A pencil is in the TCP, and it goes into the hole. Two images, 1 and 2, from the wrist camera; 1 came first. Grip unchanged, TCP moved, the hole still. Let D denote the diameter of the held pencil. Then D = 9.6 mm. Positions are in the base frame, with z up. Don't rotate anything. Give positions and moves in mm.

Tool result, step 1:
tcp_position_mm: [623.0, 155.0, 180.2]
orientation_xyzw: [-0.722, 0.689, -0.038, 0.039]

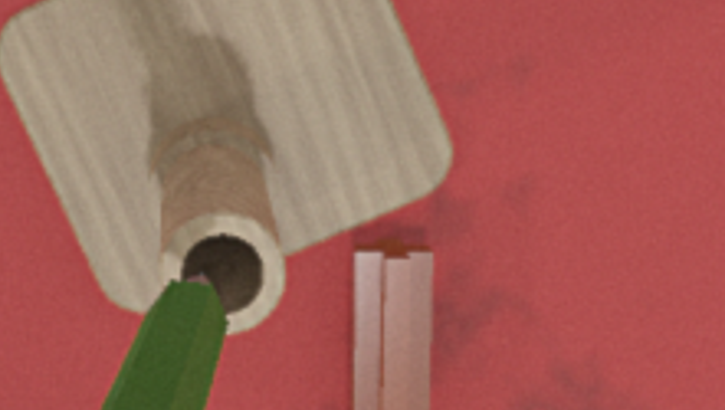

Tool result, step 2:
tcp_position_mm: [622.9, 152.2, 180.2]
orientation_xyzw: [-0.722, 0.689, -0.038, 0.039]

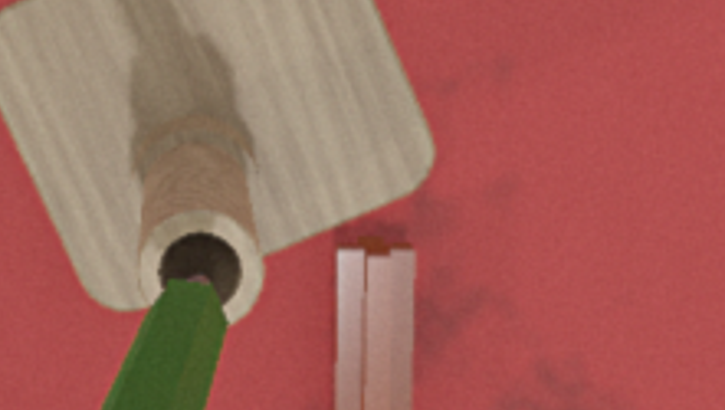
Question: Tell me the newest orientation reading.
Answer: [-0.722, 0.689, -0.038, 0.039]

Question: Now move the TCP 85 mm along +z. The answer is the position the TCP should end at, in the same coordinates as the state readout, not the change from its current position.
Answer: [622.9, 152.2, 265.2]
